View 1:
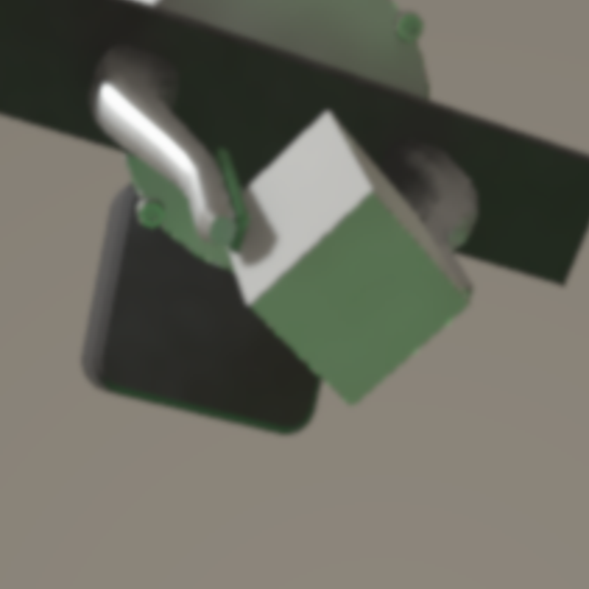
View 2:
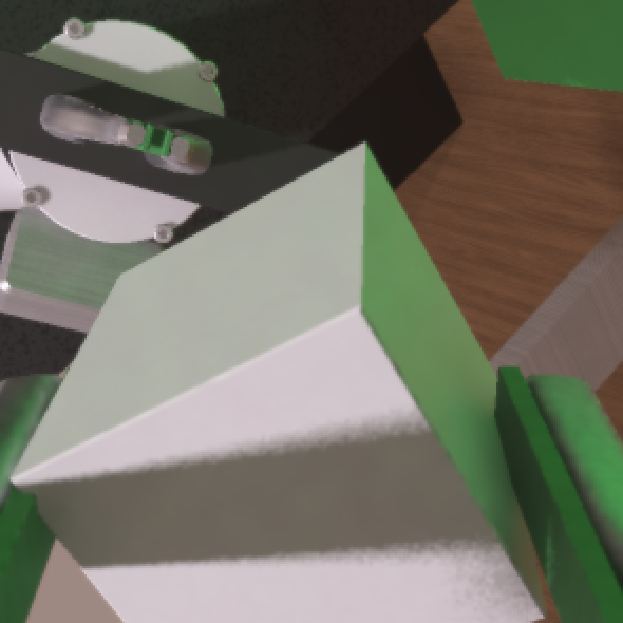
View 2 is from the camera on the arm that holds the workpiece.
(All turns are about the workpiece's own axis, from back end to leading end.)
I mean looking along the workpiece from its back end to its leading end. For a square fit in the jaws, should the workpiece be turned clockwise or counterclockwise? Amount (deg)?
Clockwise, 30°
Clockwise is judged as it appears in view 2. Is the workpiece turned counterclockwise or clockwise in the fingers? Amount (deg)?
Counterclockwise, 30°
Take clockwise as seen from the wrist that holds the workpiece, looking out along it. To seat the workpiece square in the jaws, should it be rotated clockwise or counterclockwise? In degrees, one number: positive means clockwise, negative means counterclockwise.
30
